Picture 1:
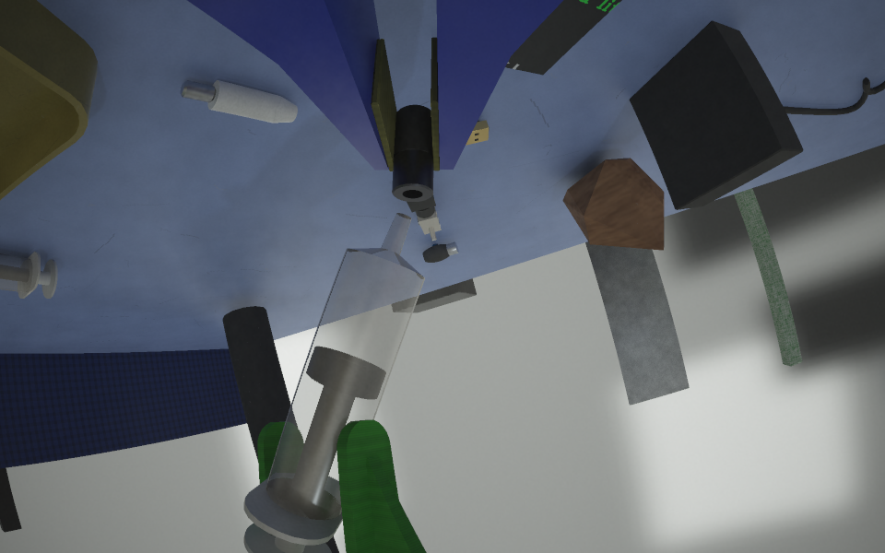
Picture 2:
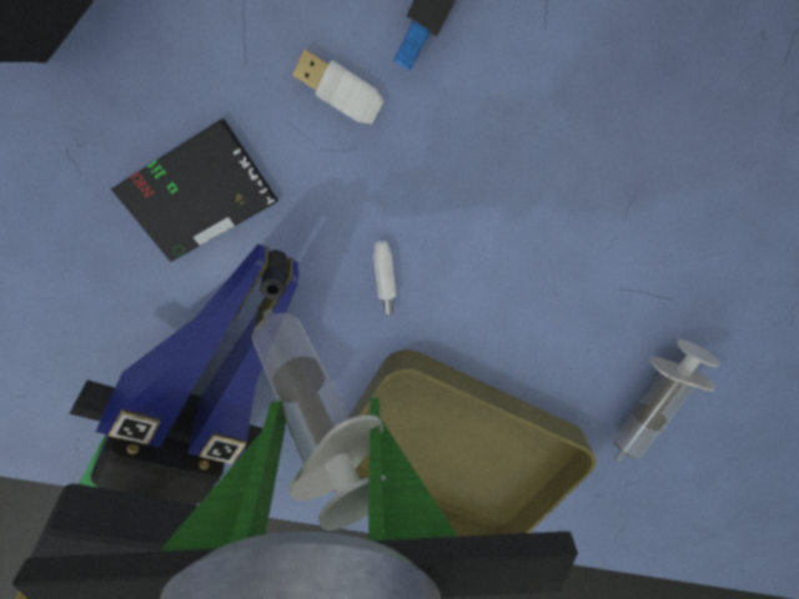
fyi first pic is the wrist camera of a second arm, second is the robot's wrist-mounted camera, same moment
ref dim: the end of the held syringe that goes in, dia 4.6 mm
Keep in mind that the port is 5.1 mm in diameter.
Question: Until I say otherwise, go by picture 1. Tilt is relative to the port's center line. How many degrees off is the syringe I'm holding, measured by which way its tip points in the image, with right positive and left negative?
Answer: 19°

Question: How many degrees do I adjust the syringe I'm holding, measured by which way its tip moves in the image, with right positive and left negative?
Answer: -19°

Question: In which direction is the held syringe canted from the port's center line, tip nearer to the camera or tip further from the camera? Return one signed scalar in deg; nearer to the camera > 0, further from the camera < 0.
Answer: 9

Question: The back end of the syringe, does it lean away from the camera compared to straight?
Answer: Yes

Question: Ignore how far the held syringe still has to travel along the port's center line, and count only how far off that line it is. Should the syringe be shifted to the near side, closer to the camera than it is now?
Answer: No

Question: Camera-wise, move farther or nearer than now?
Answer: Farther
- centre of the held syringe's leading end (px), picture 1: [404, 216]
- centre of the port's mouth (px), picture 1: [412, 194]
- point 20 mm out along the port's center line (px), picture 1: [410, 272]
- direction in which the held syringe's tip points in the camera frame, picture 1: [0.34, -0.93, 0.11]
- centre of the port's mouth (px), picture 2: [272, 289]
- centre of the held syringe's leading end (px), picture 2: [267, 312]
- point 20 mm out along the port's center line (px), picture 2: [268, 320]
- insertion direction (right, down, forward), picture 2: [-0.16, -0.60, 0.79]
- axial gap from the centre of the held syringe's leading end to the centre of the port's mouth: 8 mm
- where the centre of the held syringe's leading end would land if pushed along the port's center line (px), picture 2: [269, 300]
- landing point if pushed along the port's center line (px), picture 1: [405, 184]
